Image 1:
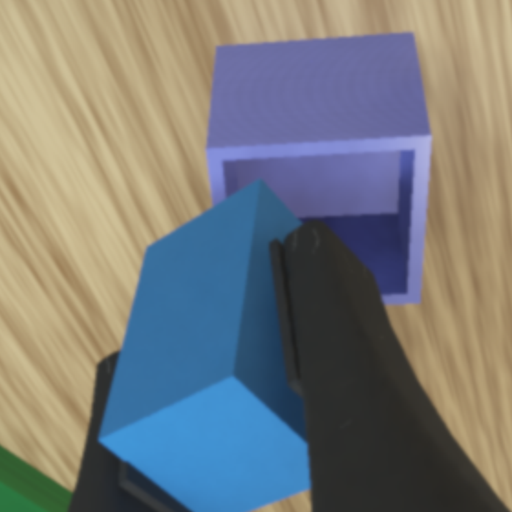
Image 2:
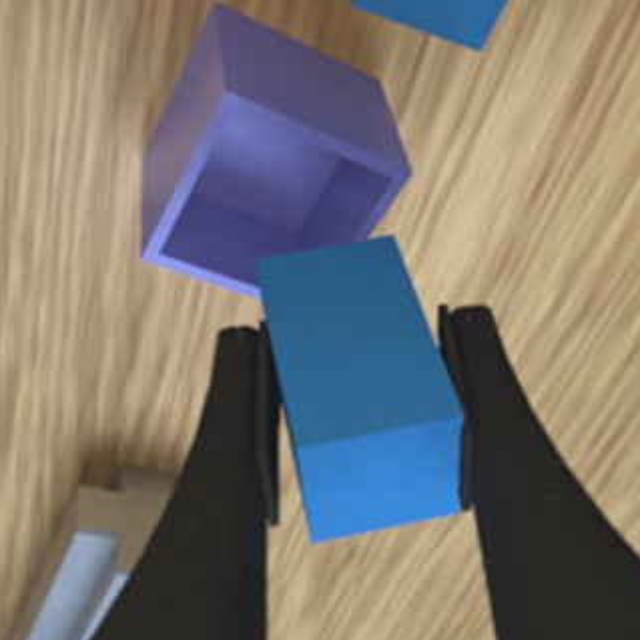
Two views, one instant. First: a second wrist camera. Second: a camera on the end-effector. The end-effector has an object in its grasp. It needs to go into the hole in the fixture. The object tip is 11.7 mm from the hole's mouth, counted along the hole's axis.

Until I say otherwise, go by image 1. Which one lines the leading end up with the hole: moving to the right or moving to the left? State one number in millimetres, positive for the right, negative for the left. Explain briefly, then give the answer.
Leading end at [247, 261], hole at [319, 230]
Gap along the axis ≈ 11.7 mm
Pushed straight in, it lands at [249, 214]
Its miss has a component of 69.7 px to the left
Scale that way ≈ 6.14 px/mm
Offset = 69.7 / 6.14 = 11.4 mm
Final answer: 11.4

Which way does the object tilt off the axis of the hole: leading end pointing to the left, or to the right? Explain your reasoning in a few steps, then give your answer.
Leading end at [247, 261]
30 mm back along its center line: [227, 406]
If it were straight, that would be at [241, 405]
The difference has a component of 14.1 px to the left
At about 7.43 px/mm, that's 14.1 / 7.43 = 1.9 mm
Its rear end leans asin(1.9 / 30) = 4° that way, so its leading end points to the right
Final answer: right

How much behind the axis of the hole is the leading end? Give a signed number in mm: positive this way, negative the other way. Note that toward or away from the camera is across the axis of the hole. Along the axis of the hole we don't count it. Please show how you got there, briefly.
Image 1: leading end at [247, 261], hole at [319, 230]
Image 2: leading end at [329, 299], hole at [274, 216]
Let g be the gap along the axis, d the offset away from image 1's camera, and s the offset to the right in image 1
s ≈ -11.3 mm
In image 1 it looks 4.1 mm out along the axis: 0.62 g + 0.78 d + 0.04 s = 4.1
In image 2 it looks 14.7 mm out along the axis: 0.58 g - 0.65 d - 0.5 s = 14.7
Solving: g = 11.7 mm, d = -3.5 mm
Final answer: -3.5

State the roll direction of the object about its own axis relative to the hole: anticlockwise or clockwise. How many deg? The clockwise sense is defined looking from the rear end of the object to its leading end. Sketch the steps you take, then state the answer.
Across its leading end, its midline runs from [193, 291] to [306, 228]
Matched to the hole, that would run from [176, 261] to [320, 260]
So it's rolled about 34° anticlockwise
Final answer: 34 deg anticlockwise

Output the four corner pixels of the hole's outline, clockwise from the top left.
[221, 160], [415, 149], [407, 294], [237, 300]

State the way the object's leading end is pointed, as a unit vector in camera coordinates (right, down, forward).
[0.13, -0.73, 0.67]

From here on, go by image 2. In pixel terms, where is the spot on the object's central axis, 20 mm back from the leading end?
[354, 385]

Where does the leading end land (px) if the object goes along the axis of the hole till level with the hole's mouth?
[320, 256]

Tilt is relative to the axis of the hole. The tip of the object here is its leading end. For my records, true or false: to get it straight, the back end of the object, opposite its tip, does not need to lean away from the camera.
True

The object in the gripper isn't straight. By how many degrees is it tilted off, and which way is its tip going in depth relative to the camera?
2°, tip toward the camera
